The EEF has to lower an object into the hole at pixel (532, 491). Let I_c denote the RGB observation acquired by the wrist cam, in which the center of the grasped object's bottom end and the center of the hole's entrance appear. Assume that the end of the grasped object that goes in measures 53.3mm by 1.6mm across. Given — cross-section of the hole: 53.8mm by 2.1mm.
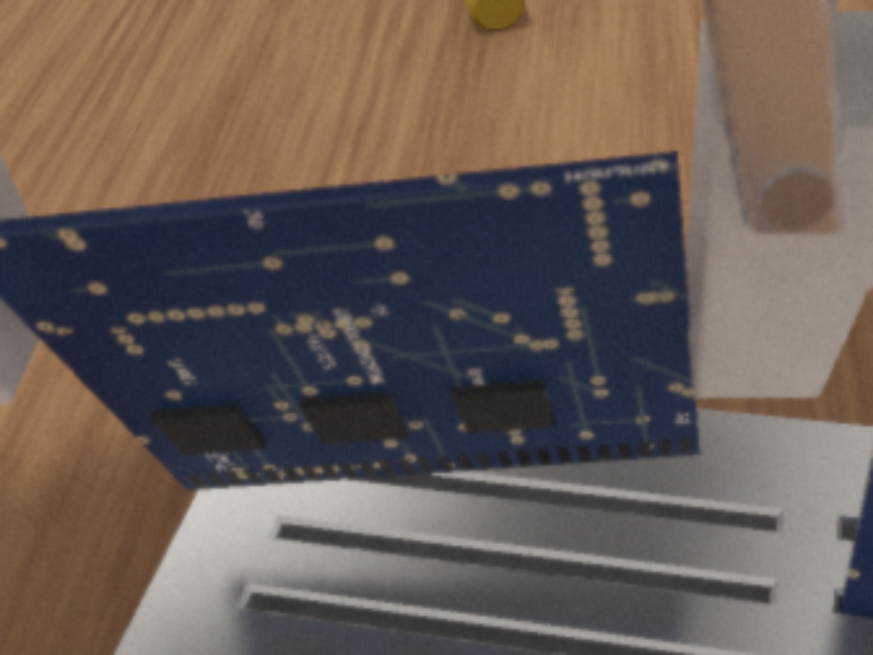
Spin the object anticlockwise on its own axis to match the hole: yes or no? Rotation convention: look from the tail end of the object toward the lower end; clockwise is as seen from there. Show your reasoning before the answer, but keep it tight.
Across its lower end, its midline runs from x=195, y=484 to x=692, y=449
Matched to the hole, that would run from x=205, y=444 to x=691, y=492
So it's rolled about 10° anticlockwise
Answer: no
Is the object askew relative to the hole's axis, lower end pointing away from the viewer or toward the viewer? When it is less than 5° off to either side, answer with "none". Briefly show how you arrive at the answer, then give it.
Lower end at x=437, y=467
30 mm back along its center line: x=354, y=304
If it were straight, that would be at x=392, y=235
The difference has a component of 53.3 px toward the viewer
At about 7.74 px/mm, that's 53.3 / 7.74 = 6.9 mm
Its tail end leans asin(6.9 / 30) = 13° that way, so its lower end points away from the viewer
Answer: away
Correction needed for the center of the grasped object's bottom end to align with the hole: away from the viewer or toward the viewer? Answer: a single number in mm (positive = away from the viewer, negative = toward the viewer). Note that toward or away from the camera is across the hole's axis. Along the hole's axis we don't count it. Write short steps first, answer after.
Lower end at x=437, y=467, hole at x=532, y=491
Gap along the axis ≈ 10.6 mm
Pushed straight in, it lands at x=450, y=530
Its miss has a component of 26.0 px toward the viewer
Scale that way ≈ 7.11 px/mm
Offset = 26.0 / 7.11 = 3.7 mm
Answer: 3.7
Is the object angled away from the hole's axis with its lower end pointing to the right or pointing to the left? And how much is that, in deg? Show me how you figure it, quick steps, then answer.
Lower end at x=437, y=467
30 mm back along its center line: x=354, y=304
If it were straight, that would be at x=392, y=235
The difference has a component of 44.7 px to the left
At about 12.24 px/mm, that's 44.7 / 12.24 = 3.7 mm
Its tail end leans asin(3.7 / 30) = 7° that way, so its lower end points to the right
Answer: right, 7°
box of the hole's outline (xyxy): [304, 457, 775, 527]
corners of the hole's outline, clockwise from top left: x=310, y=457, x=775, y=512, x=774, y=527, x=304, y=470
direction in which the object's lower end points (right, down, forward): [0.14, 0.48, 0.87]
